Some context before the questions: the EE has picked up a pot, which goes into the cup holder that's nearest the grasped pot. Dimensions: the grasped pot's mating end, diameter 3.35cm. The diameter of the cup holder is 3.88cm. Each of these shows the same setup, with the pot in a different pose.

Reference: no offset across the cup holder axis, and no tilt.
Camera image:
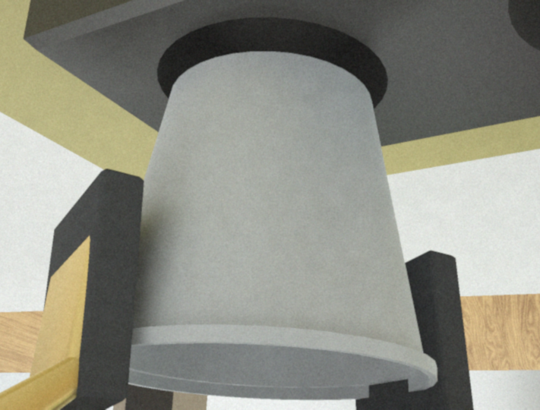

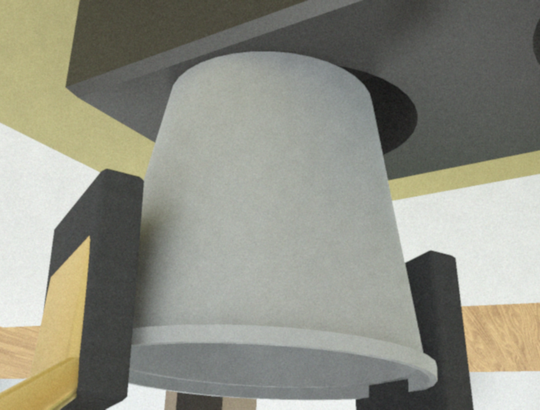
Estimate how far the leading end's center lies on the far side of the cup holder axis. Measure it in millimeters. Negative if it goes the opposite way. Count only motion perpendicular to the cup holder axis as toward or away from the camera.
-5.6
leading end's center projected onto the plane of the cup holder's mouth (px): (270, 105)
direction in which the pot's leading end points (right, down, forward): [0.05, -0.93, 0.36]

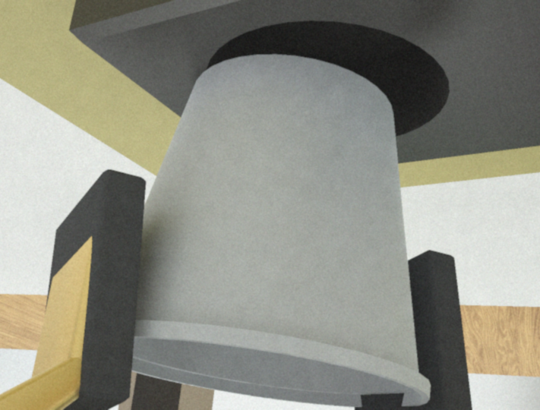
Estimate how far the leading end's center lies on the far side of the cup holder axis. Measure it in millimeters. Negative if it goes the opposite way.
5.5
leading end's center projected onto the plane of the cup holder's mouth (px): (292, 104)
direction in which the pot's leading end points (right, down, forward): [0.15, -0.93, 0.34]

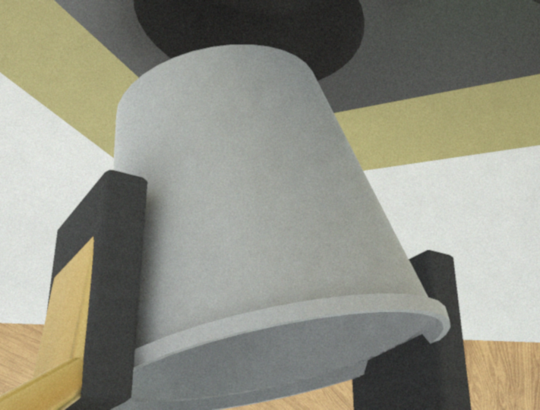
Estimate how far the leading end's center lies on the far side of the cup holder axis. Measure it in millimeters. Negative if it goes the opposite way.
6.1
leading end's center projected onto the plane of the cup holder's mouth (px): (230, 40)
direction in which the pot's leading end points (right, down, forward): [-0.20, -0.90, 0.39]

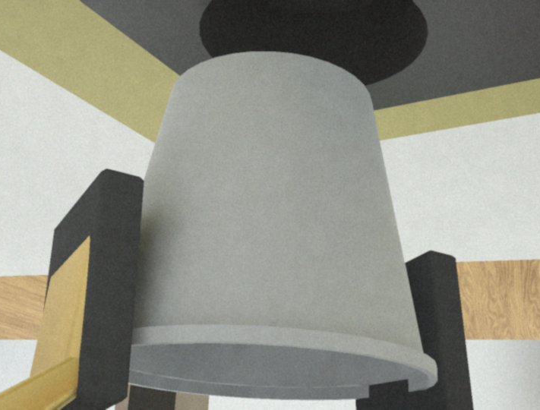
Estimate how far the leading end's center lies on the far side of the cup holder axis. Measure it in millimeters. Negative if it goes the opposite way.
1.1
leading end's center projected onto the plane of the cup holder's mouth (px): (274, 40)
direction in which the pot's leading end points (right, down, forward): [0.05, -0.93, 0.36]
